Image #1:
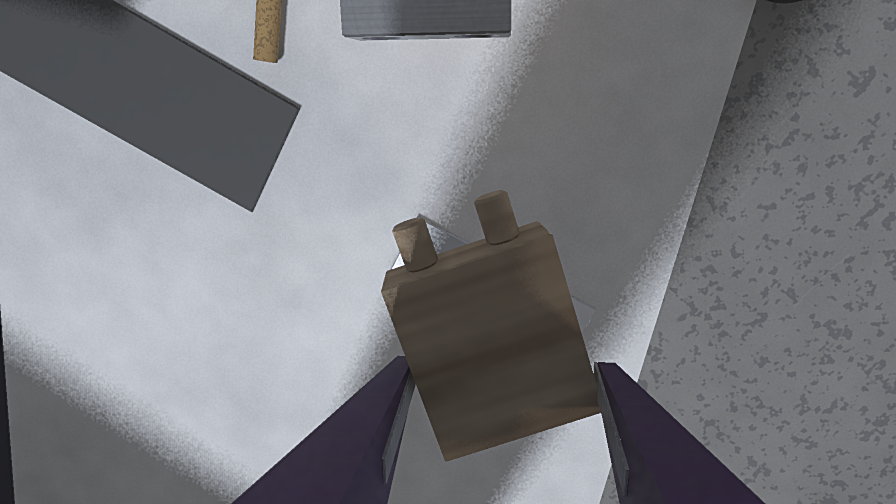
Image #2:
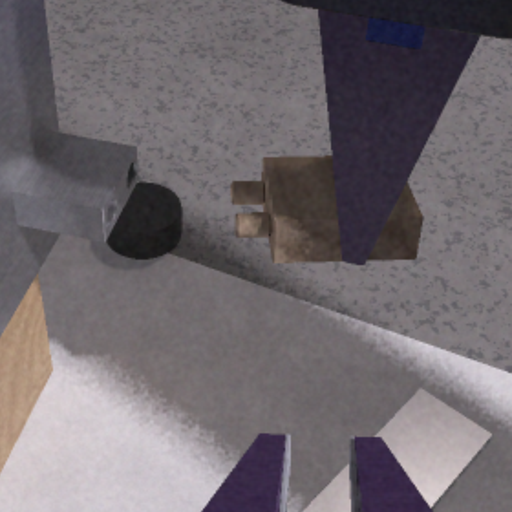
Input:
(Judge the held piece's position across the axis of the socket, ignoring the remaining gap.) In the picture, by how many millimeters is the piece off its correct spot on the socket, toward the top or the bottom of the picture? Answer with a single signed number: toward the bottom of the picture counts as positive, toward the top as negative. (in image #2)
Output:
-1.6 mm
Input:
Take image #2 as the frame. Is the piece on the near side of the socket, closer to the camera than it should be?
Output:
No
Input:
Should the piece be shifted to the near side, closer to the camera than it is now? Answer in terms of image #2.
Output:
Yes
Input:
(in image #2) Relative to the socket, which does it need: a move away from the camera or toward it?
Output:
toward
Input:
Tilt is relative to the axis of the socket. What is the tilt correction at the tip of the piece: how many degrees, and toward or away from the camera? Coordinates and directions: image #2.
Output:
13° away from the camera
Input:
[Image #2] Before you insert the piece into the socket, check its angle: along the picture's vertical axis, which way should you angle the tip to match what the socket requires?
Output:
Up
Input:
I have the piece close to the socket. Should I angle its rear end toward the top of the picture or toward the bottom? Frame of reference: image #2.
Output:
Bottom
